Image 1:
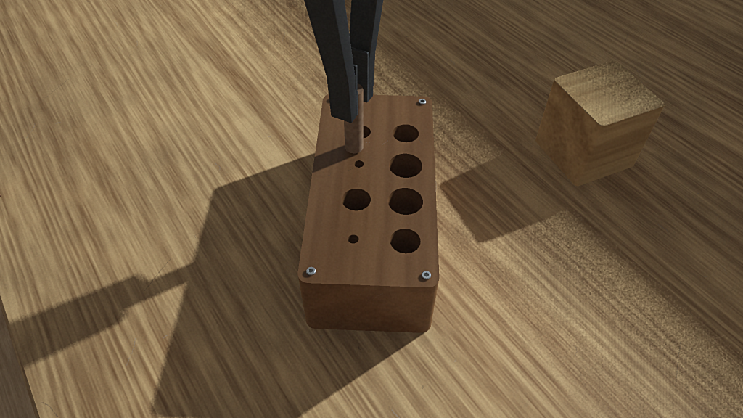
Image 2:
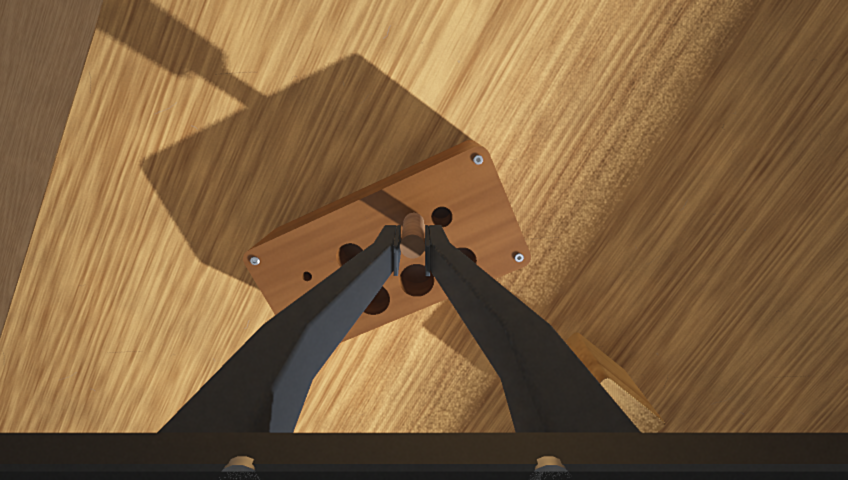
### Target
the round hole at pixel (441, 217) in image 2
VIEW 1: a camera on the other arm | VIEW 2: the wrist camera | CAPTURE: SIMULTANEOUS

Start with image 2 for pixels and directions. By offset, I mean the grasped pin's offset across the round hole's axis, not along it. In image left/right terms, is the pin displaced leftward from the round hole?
Yes
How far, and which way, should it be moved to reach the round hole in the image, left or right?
12.5 mm right
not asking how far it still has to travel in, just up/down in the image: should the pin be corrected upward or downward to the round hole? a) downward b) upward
b
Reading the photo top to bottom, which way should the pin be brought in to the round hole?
Toward the top
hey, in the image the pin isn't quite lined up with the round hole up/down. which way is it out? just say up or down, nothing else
down
